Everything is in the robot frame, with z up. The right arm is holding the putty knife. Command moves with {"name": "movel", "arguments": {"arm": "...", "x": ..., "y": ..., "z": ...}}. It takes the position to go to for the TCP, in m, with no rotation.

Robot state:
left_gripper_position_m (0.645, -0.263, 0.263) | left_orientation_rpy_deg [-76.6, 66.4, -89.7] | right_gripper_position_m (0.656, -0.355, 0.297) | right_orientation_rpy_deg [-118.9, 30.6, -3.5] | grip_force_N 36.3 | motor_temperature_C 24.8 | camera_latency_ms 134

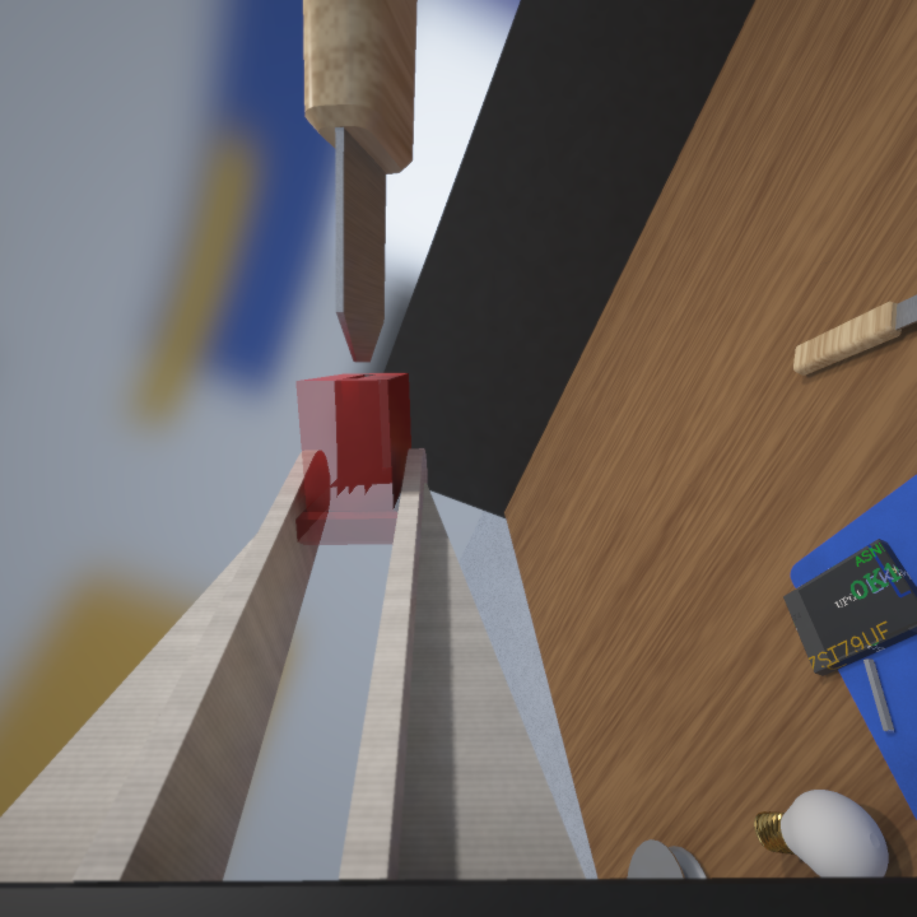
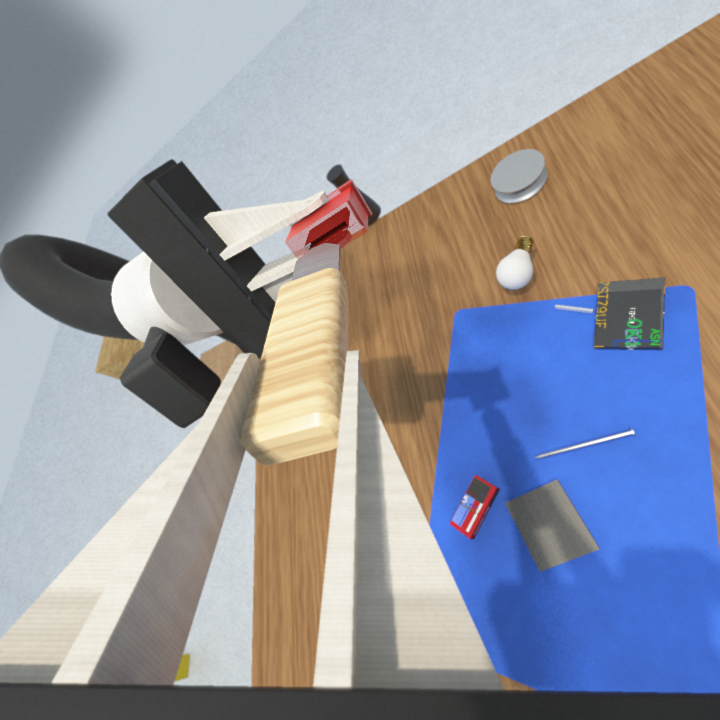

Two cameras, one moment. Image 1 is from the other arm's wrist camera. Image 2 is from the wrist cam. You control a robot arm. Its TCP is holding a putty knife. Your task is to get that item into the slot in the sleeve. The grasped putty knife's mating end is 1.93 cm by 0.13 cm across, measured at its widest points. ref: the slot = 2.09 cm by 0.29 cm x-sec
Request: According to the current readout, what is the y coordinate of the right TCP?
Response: -0.355 m
